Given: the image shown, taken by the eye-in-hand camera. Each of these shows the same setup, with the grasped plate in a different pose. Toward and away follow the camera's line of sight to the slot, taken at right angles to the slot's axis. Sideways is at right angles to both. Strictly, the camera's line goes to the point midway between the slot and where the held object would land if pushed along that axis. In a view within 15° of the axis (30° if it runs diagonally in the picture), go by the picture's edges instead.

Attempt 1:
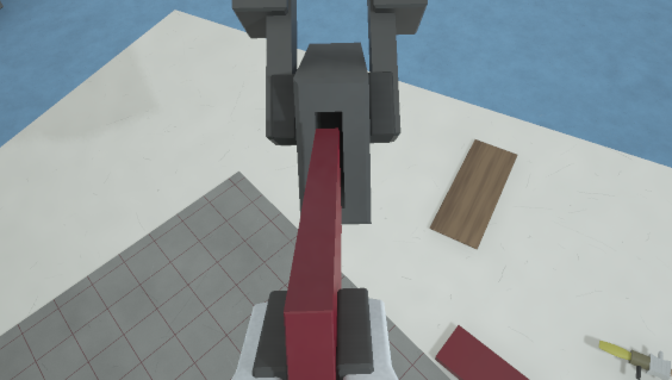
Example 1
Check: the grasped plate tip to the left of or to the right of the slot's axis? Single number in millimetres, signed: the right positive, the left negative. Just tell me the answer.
0.0
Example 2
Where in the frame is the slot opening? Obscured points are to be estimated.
[330, 161]
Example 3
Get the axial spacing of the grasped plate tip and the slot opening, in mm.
15.0

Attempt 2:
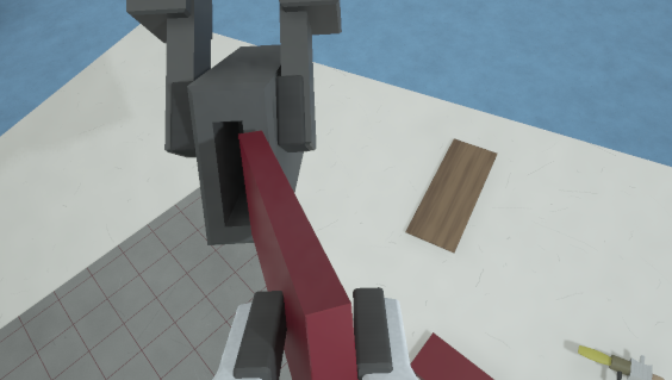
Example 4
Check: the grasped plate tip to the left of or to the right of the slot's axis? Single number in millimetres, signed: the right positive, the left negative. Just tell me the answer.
7.3
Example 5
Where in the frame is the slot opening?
[233, 175]
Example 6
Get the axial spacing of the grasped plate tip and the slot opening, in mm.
3.8

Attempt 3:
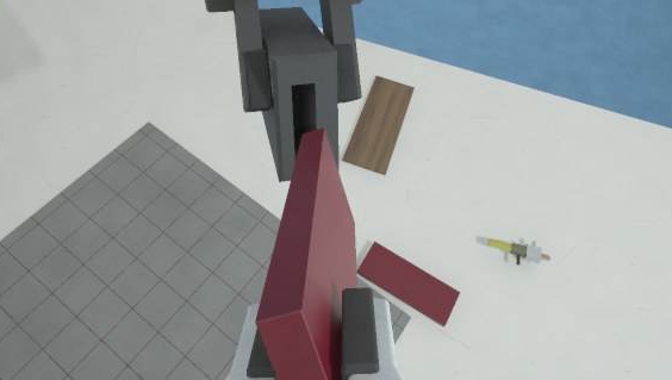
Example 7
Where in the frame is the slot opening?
[305, 126]
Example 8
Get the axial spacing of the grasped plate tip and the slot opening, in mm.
44.9

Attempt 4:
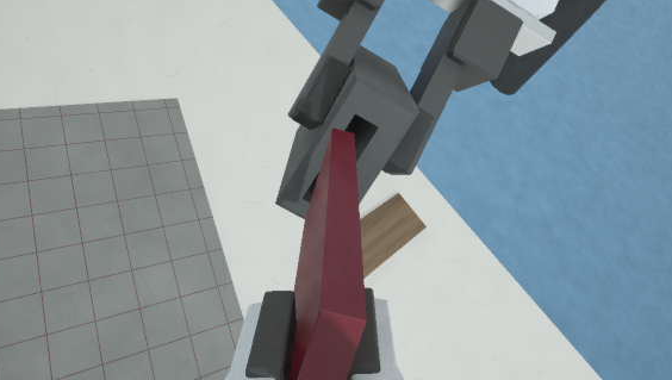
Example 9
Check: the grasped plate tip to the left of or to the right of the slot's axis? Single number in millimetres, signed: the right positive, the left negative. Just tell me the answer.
-3.2
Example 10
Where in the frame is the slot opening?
[339, 163]
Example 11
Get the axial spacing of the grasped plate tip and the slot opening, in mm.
12.1

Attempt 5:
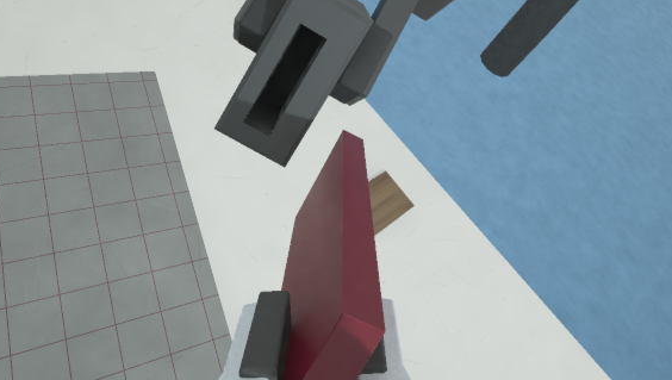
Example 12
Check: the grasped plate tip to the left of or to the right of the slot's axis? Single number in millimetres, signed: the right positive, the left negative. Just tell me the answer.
19.3
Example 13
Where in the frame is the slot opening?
[284, 81]
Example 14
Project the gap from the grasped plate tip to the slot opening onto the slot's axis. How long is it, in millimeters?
Hard to tell from nearly end-on: about 0 to 10 mm. A look from the side would help.

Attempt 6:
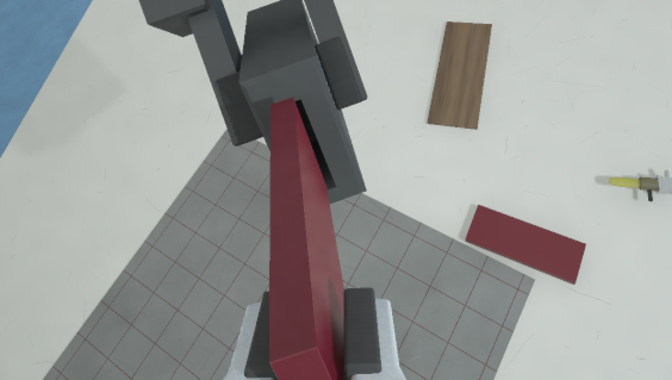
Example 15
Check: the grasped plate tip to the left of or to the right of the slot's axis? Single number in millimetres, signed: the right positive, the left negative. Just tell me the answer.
-1.9
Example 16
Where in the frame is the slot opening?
[306, 149]
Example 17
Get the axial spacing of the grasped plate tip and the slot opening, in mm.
8.6

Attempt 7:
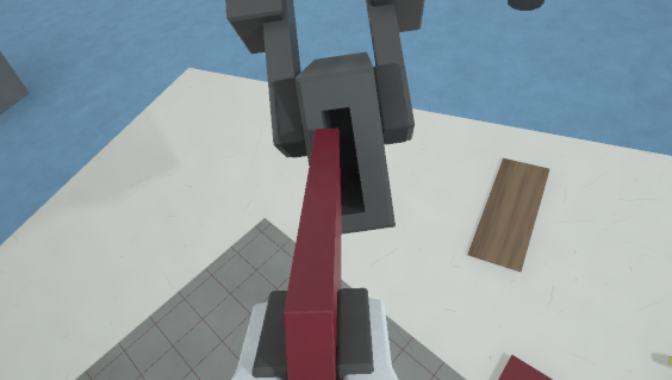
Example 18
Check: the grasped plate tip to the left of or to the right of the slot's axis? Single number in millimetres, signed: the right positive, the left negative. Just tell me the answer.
-3.8
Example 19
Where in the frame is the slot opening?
[343, 162]
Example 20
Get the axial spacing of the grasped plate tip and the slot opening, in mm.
4.4

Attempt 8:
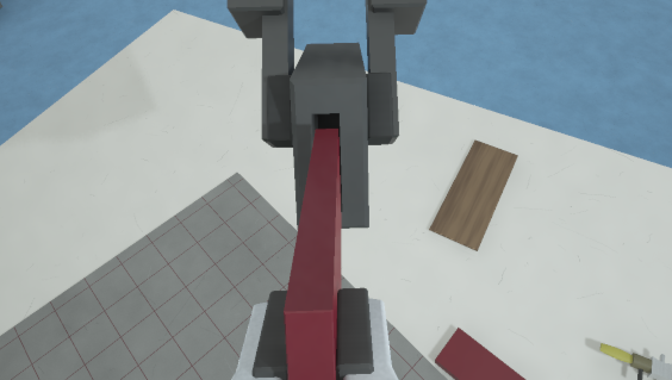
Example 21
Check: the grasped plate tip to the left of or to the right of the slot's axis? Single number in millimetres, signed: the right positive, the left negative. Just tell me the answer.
0.9
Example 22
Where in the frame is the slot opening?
[327, 164]
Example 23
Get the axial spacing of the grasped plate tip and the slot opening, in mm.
11.3
